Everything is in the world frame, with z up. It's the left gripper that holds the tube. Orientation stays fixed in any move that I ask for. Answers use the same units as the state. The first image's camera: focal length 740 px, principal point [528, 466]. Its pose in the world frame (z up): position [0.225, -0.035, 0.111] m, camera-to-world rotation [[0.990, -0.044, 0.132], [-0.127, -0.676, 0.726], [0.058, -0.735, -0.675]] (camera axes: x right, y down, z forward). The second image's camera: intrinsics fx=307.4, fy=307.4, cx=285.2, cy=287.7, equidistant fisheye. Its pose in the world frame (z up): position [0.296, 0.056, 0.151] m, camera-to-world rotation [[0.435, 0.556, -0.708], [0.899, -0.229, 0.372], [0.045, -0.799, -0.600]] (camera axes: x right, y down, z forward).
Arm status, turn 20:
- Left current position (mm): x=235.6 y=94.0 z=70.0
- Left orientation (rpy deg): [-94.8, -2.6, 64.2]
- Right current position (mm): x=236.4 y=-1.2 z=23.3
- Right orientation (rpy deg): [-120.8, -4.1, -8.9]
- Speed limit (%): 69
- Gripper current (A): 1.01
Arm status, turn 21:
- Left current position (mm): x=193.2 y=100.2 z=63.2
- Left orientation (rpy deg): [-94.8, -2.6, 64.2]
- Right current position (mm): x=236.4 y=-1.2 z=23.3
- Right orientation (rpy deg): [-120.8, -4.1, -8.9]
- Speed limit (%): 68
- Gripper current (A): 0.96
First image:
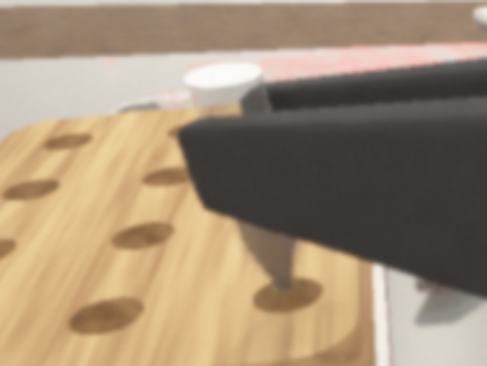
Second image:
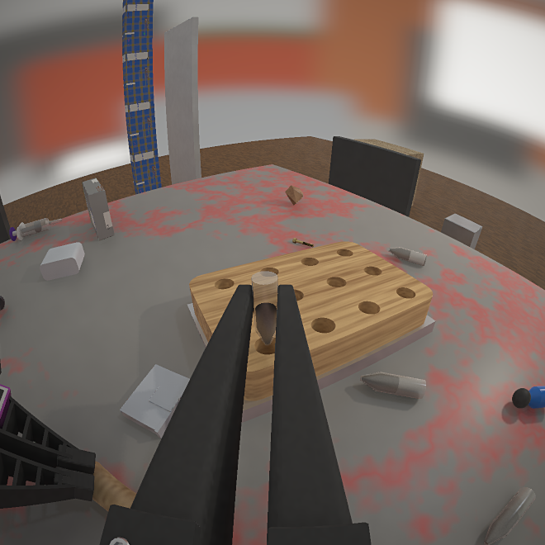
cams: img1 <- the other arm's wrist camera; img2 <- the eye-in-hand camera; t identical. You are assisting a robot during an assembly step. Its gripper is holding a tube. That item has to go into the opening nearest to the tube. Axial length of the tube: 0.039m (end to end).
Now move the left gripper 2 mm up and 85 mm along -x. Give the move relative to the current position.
x=-85.0 y=0.0 z=2.0

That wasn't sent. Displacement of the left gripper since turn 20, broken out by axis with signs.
x=-42.4 y=6.2 z=-6.8

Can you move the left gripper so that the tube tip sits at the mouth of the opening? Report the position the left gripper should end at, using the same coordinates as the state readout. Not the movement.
x=193.5 y=100.2 z=62.4
